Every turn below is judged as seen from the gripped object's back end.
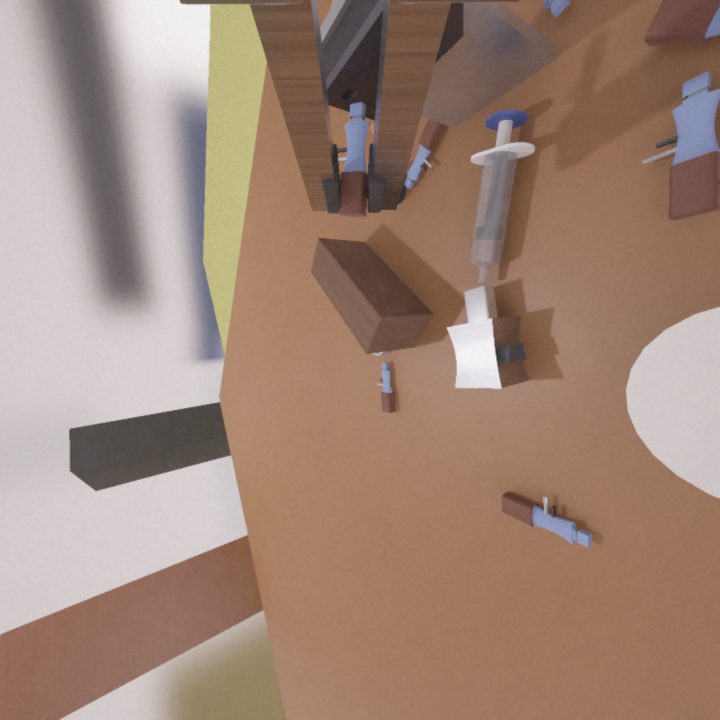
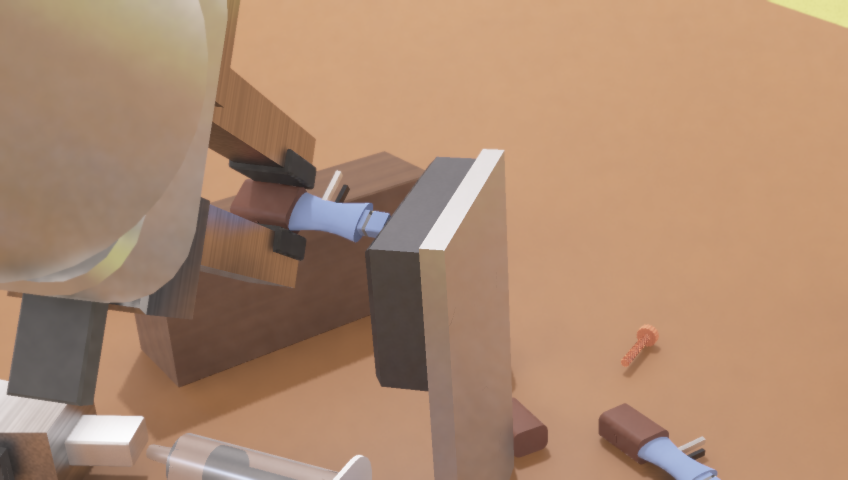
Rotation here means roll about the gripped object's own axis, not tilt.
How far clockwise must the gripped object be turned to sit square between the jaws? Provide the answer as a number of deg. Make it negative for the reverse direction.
+27
